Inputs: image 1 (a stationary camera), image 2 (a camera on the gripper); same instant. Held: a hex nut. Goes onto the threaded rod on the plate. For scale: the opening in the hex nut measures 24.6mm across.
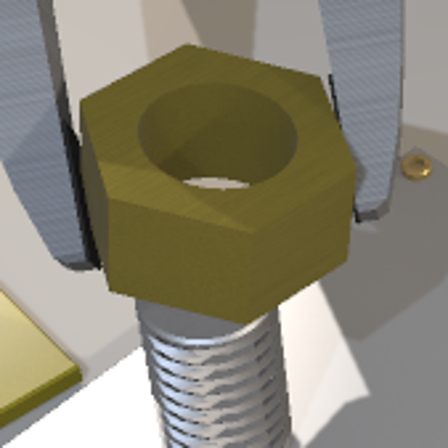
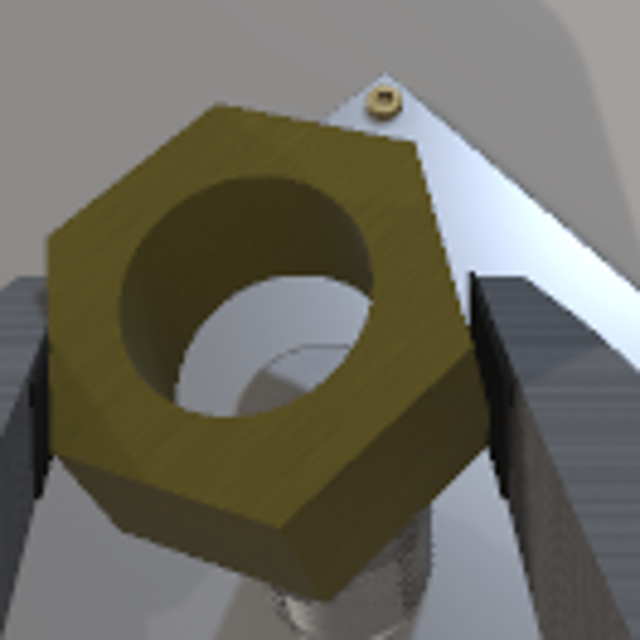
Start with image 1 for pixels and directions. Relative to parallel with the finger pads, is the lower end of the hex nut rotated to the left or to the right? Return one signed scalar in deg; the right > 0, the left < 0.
-13
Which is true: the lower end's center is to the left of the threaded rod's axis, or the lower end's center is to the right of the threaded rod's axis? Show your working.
Lower end at (214, 229), threaded rod at (205, 291)
Gap along the axis ≈ 14.2 mm
Pushed straight on, it lands at (223, 289)
Its miss has a component of 18.0 px to the right
Scale that way ≈ 6.05 px/mm
Offset = 18.0 / 6.05 = 3.0 mm
Answer: Right
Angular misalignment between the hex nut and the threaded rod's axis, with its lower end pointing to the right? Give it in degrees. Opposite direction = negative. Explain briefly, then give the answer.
Lower end at (214, 229)
20 mm back along its center line: (218, 136)
If it were straight, that would be at (201, 137)
The difference has a component of 16.7 px to the right
At about 6.52 px/mm, that's 16.7 / 6.52 = 2.6 mm
Its upper end leans asin(2.6 / 20) = 7° that way, so its lower end points to the left
Answer: -7
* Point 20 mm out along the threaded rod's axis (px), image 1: (192, 205)
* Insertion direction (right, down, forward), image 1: [-0.04, 0.63, 0.78]
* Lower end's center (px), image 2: (289, 381)
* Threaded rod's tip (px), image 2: (326, 436)
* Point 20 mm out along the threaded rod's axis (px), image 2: (313, 355)
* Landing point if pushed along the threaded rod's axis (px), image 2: (300, 437)
